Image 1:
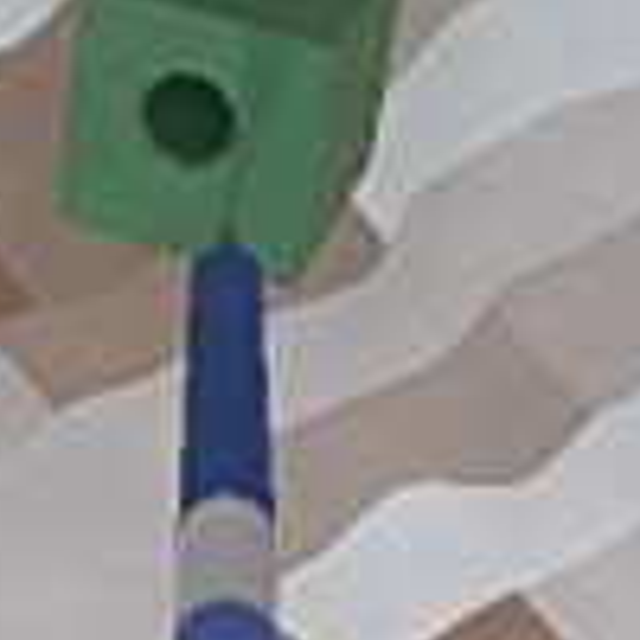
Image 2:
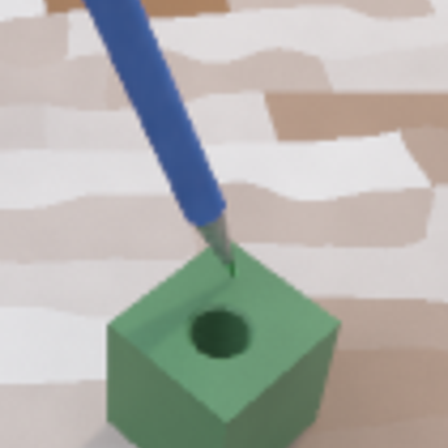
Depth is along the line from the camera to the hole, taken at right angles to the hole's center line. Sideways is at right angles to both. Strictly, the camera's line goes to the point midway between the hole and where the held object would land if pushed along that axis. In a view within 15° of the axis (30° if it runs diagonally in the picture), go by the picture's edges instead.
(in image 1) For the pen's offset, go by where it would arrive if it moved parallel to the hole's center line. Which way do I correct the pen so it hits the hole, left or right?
left
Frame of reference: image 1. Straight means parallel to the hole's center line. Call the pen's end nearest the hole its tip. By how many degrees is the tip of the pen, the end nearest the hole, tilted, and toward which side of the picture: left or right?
9.9° to the left
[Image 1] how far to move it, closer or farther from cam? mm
closer, 7 mm
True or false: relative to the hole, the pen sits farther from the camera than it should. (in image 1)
True
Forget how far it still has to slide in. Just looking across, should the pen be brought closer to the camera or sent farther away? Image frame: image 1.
closer
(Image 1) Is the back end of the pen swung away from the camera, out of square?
No
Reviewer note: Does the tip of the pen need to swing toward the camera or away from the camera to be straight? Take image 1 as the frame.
The tip needs to swing 19.0° toward the camera.
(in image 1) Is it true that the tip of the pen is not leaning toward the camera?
Yes
